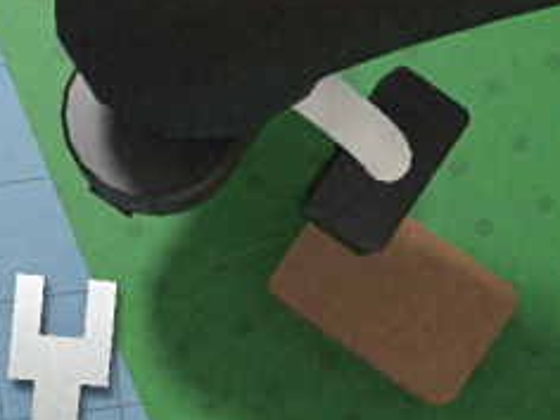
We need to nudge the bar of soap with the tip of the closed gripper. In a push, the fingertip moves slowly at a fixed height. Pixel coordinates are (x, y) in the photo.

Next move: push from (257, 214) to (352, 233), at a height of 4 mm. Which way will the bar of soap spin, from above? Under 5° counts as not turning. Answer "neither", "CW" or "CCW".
CW
